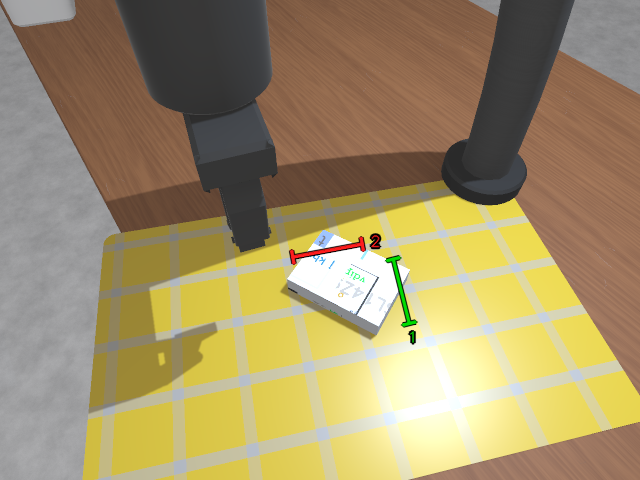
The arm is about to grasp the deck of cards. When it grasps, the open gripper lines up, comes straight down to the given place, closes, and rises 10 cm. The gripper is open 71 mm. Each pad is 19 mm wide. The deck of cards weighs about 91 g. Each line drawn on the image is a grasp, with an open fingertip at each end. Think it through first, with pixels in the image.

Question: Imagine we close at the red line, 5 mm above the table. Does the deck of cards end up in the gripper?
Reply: Open fingertips: (292, 257) and (362, 244)
Way in: clear.
The fingers overlap it by 14 mm from their tips.
They meet a corner or a slope.
That's too steep for friction to hold.
Answer: No.
